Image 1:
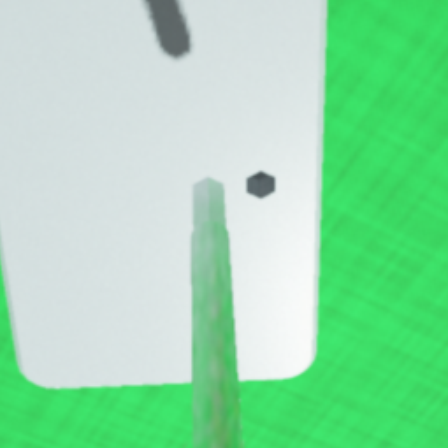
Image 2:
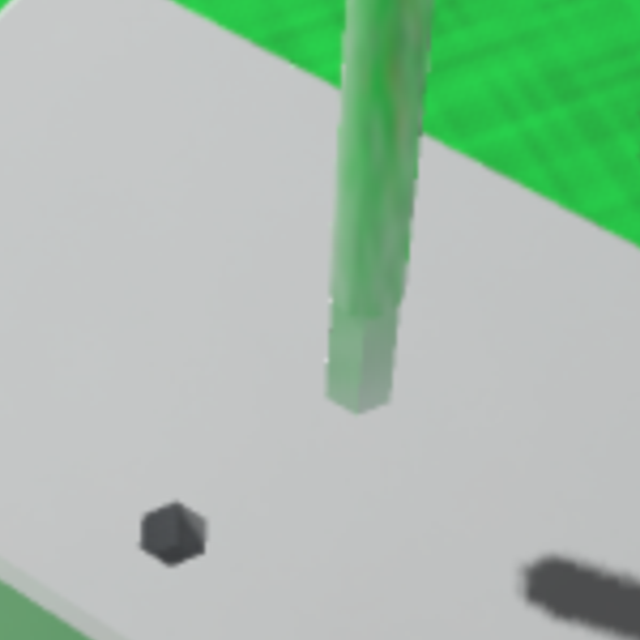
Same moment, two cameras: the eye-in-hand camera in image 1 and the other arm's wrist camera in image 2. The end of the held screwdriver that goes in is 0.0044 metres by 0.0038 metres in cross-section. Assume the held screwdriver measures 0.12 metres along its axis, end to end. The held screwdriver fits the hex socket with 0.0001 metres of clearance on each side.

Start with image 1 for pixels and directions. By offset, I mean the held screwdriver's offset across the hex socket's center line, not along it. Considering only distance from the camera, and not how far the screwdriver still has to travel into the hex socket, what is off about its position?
It is too close to the camera

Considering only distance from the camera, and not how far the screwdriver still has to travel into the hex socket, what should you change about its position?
Move it farther from the camera

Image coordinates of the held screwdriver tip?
[208, 190]

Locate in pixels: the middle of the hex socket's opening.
[261, 185]

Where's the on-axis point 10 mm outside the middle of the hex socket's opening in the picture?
[265, 225]

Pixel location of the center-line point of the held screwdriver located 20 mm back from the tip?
[212, 290]

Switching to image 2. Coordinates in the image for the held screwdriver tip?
[358, 386]

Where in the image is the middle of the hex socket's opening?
[173, 533]

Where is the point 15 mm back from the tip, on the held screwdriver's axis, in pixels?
[371, 231]

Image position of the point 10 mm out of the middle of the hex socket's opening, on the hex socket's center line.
[173, 444]

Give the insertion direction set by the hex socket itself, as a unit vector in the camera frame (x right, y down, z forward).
[0.01, 0.70, 0.72]

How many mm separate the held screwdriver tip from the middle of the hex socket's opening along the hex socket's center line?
14.5 mm

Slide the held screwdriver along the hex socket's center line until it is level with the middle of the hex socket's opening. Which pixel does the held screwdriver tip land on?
[346, 518]

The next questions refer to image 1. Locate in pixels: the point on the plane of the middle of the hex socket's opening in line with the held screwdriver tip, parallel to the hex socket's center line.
[206, 133]
